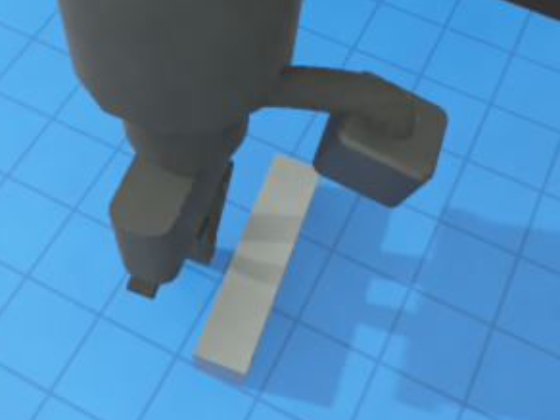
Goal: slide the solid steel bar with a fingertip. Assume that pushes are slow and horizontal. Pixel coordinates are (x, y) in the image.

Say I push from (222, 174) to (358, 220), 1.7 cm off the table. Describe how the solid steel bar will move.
It slides, and turns clockwise by about 45° (seen from above).

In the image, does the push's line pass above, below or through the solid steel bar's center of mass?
Above it

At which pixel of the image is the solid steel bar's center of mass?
(260, 265)

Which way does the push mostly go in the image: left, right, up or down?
right
